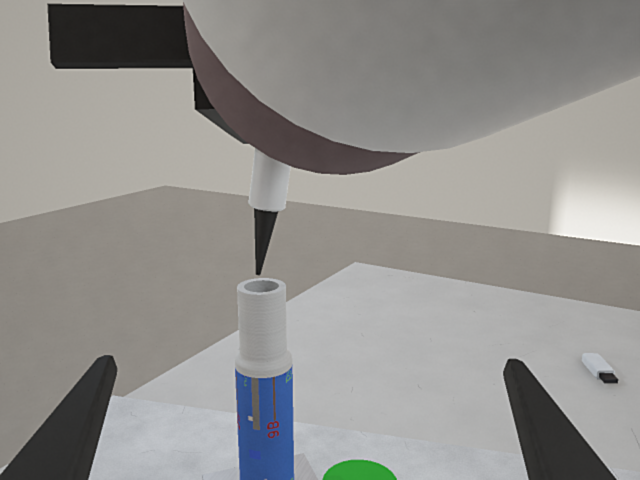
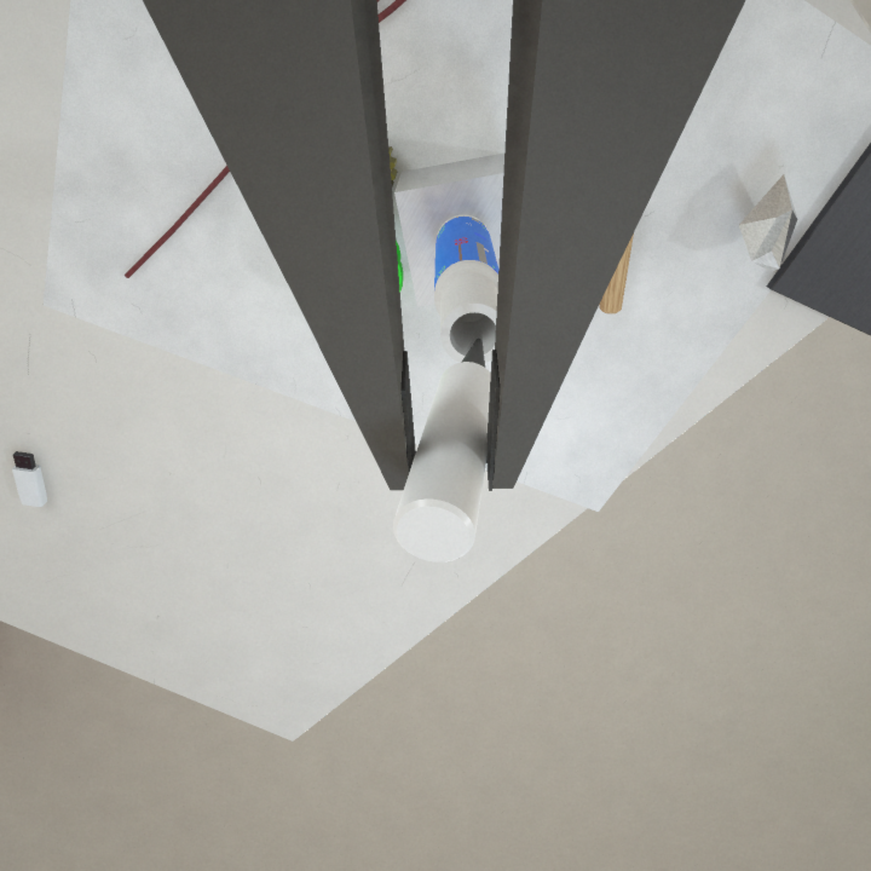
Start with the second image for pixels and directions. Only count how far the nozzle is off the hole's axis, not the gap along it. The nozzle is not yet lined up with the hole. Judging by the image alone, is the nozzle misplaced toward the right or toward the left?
Toward the right
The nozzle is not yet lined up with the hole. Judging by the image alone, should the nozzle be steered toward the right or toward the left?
Toward the left
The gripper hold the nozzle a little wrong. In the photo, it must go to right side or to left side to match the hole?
Left side
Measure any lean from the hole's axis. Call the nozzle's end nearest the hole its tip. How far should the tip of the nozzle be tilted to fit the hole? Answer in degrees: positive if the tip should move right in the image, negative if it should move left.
-8°
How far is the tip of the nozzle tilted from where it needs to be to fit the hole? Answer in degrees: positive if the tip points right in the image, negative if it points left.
+8°
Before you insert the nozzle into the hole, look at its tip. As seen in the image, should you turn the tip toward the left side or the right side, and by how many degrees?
The left side, 8 degrees
